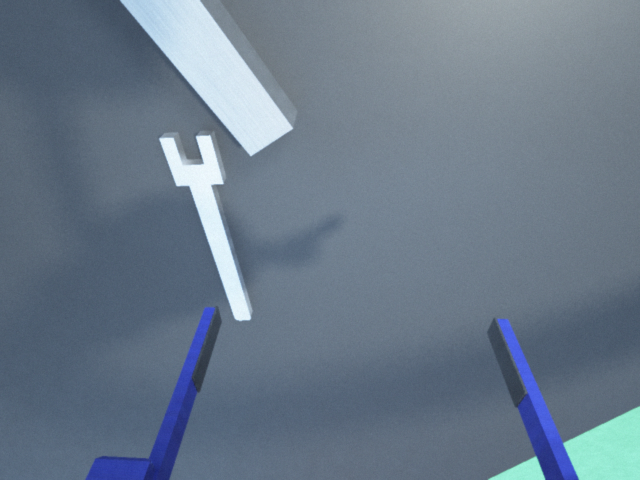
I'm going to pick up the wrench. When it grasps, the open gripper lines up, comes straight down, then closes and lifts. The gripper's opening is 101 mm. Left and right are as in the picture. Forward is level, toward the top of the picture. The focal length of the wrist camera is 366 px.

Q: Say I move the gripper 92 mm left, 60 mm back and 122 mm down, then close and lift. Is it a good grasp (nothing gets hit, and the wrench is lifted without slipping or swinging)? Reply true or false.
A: true
